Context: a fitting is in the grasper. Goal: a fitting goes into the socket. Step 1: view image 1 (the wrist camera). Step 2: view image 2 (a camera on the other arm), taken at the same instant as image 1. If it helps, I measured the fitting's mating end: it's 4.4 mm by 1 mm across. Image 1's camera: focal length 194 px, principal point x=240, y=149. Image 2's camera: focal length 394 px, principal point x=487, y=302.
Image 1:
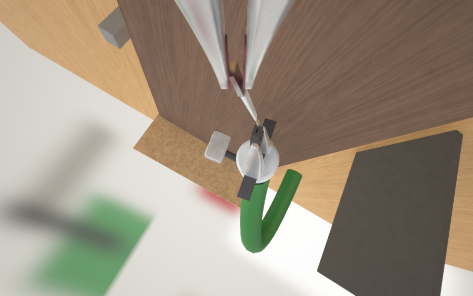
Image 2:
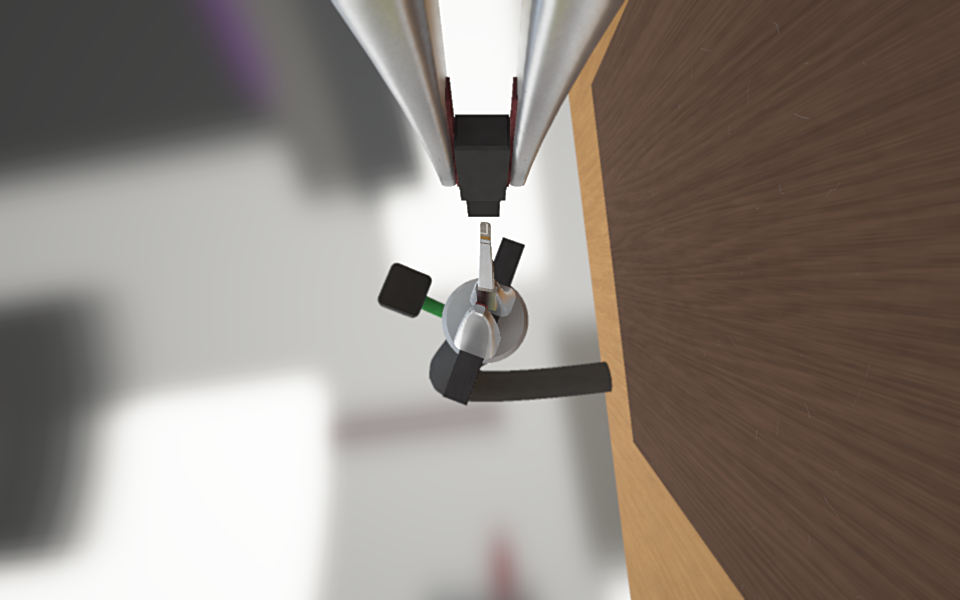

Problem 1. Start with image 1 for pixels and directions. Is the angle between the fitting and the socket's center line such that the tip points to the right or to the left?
Right
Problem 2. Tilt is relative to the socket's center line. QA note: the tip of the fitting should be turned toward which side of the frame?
Left
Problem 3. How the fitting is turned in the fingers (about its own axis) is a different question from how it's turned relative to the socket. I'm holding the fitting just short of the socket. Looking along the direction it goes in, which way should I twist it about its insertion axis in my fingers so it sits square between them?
Counterclockwise
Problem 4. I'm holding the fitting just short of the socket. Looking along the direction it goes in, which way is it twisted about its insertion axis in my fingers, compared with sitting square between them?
Clockwise
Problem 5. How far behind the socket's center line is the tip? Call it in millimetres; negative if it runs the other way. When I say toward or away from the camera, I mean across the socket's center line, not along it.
0
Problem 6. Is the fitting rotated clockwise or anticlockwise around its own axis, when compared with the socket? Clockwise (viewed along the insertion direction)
Anticlockwise
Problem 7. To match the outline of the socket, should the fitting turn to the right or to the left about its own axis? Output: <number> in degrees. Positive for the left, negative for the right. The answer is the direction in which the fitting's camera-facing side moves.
+11
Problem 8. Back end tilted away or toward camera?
away
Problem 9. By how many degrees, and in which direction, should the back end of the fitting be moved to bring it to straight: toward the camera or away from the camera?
5°, toward the camera
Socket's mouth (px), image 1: x=257, y=130
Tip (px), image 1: x=259, y=124
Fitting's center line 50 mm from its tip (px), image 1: x=242, y=90
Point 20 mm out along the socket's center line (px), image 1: x=257, y=122
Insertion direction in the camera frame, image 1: [0.08, 0.27, 0.96]
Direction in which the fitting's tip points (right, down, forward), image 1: [0.31, 0.34, 0.89]
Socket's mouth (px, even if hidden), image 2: x=483, y=207
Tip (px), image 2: x=485, y=222
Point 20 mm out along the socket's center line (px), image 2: x=484, y=230
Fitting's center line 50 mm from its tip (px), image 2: x=486, y=287
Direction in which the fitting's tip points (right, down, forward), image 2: [-0.01, -0.48, -0.88]
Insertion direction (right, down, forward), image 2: [0.00, -0.25, -0.97]
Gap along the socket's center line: 16 mm
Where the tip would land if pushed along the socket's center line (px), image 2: x=484, y=202
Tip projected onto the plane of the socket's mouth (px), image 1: x=258, y=130
